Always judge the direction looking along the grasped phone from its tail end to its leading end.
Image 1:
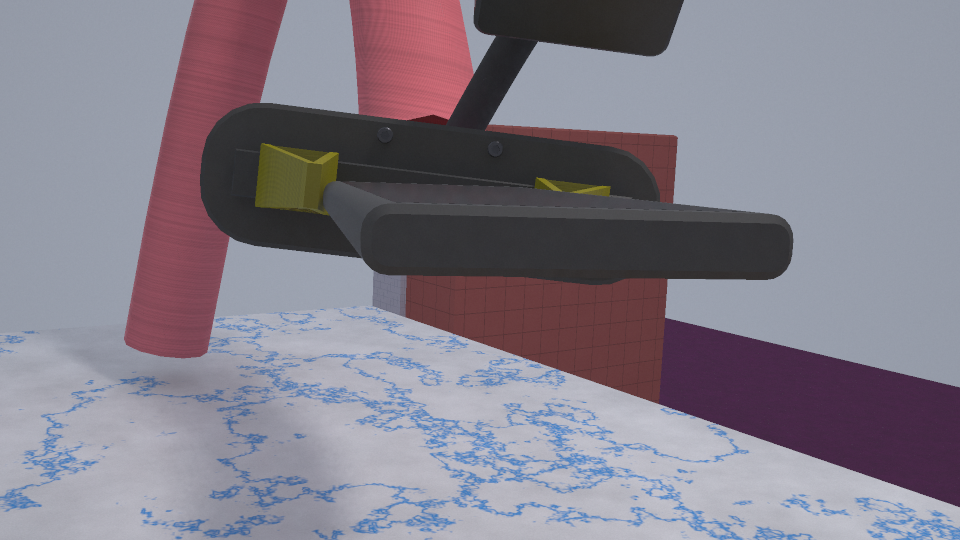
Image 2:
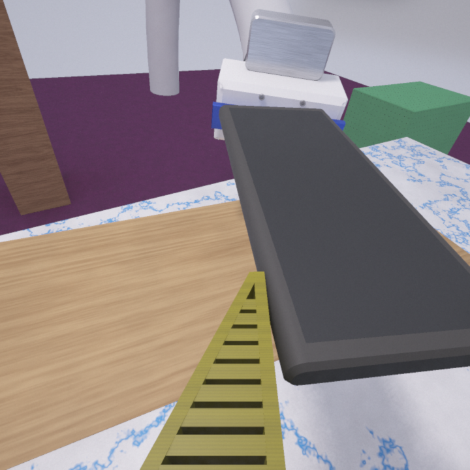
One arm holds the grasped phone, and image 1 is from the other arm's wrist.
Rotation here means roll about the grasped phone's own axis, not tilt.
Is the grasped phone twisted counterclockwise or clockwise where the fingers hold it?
Clockwise

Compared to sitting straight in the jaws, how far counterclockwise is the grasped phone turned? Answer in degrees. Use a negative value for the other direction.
-5
